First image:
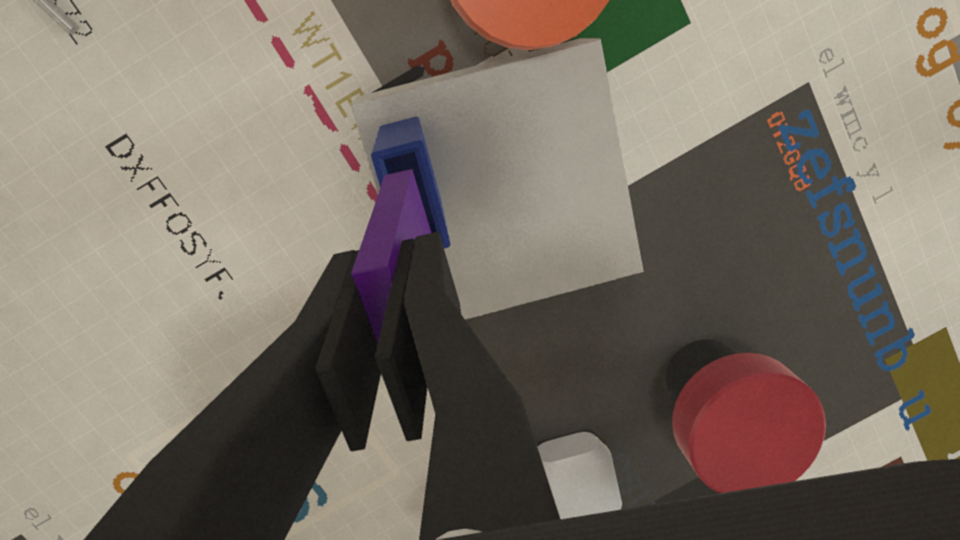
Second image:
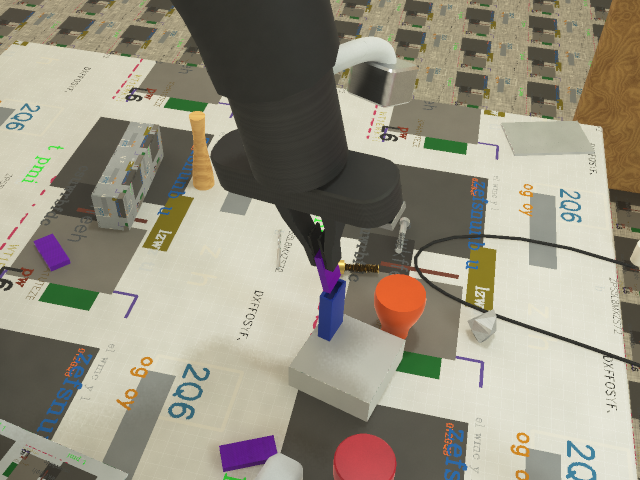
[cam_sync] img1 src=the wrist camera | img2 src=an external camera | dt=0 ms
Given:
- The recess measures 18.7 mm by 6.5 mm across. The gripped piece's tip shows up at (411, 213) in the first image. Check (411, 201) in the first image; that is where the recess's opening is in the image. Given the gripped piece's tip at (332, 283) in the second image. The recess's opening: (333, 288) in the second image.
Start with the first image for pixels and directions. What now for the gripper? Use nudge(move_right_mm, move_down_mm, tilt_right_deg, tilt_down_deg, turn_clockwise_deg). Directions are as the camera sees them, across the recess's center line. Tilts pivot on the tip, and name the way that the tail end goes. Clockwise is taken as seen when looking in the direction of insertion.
nudge(0.1, -1.1, 6, -11, 0)
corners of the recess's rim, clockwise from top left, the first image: (383, 160), (414, 152), (439, 240), (408, 248)
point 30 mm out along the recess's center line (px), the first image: (413, 239)
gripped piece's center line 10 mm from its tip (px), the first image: (406, 236)
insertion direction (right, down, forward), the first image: [-0.10, -0.30, 0.95]
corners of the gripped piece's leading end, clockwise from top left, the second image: (334, 273), (341, 275), (330, 293), (323, 291)
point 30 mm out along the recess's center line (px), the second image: (335, 260)
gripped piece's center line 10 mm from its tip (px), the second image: (330, 274)
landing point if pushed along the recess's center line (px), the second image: (331, 289)
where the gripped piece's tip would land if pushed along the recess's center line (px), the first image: (411, 206)
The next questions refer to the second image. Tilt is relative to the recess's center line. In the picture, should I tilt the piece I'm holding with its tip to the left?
Yes
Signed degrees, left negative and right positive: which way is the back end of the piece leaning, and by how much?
-11°
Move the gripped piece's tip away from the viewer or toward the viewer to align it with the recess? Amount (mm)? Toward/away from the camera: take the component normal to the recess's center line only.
away, 1 mm
